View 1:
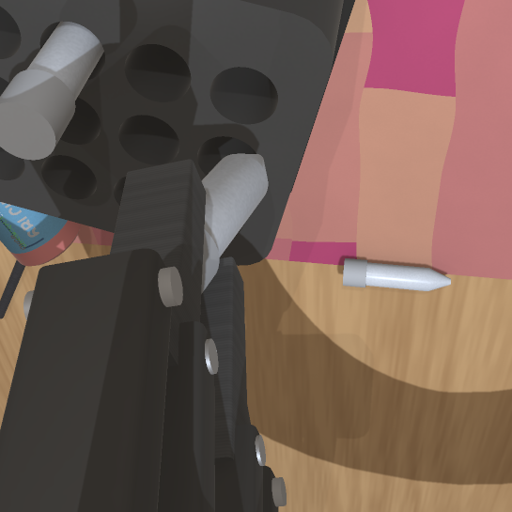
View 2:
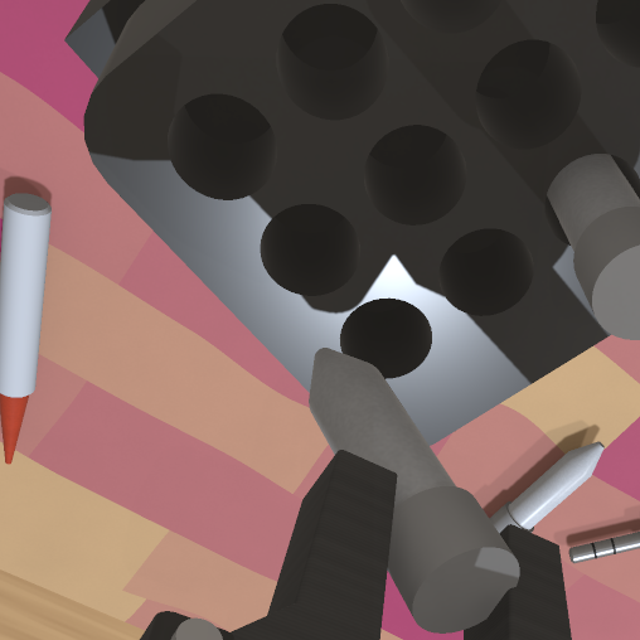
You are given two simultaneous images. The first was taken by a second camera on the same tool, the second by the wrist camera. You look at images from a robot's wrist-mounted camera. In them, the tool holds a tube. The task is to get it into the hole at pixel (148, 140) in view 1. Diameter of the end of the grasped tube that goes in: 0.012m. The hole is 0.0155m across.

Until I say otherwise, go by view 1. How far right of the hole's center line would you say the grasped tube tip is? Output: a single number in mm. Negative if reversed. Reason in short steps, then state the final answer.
Leading end at (257, 160), hole at (148, 140)
Gap along the axis ≈ 9.7 mm
Pushed straight in, it lands at (264, 133)
Its miss has a component of 106.5 px right
Scale that way ≈ 4.21 px/mm
Offset = 106.5 / 4.21 = 25.3 mm
Final answer: 25.3

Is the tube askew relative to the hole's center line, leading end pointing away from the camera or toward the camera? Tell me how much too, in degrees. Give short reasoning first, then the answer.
If it were straight, the tube would be seen about 41° from end-on
It's seen about 30° from end-on
Its rear end leans 41 - 30 = 11° toward the camera, so its leading end points away from the camera
Final answer: Away, 11°

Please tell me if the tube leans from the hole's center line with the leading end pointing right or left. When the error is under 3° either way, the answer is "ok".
Right

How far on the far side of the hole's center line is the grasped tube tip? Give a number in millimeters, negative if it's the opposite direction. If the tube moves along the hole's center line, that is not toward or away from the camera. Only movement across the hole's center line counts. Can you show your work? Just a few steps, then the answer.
View 1: leading end at (257, 160), hole at (148, 140)
View 2: leading end at (323, 355), hole at (415, 176)
Let g be the gap along the axis, d the offset away from view 1's camera, and s the offset to the right in view 1
s ≈ 25.3 mm
In view 1 it looks -5.8 mm out along the axis: 0.67 g + 0.73 d - 0.08 s = -5.8
In view 2 it looks 22.7 mm out along the axis: 0.38 g - 0.89 d + 0.25 s = 22.7
Solving: g = 9.8 mm, d = -14.2 mm
Final answer: -14.2

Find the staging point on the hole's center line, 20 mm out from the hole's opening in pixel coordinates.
(124, 195)

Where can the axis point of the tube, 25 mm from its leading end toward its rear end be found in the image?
(216, 210)

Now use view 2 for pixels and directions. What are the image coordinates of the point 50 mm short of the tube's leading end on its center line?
(456, 573)

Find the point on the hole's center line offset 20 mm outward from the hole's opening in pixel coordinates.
(429, 234)

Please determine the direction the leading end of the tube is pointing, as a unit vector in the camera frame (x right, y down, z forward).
[-0.41, -0.62, 0.67]

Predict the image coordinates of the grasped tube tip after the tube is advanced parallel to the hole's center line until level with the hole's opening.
(322, 324)

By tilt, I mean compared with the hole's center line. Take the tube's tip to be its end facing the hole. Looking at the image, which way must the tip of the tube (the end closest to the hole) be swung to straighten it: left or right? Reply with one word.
right
